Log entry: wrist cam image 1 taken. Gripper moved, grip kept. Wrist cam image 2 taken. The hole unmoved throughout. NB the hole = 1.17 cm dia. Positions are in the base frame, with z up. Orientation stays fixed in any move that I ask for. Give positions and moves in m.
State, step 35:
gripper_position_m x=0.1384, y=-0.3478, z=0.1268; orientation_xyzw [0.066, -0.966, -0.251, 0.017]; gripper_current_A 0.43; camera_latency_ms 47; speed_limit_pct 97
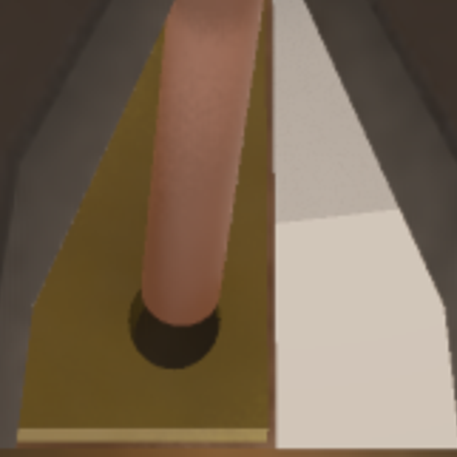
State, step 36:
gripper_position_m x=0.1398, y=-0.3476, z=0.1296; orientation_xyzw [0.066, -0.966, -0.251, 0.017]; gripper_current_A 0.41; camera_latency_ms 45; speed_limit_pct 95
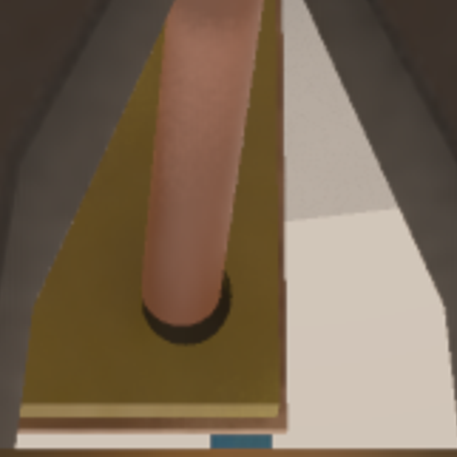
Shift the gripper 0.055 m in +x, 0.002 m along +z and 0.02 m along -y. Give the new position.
x=0.1948, y=-0.3676, z=0.1316
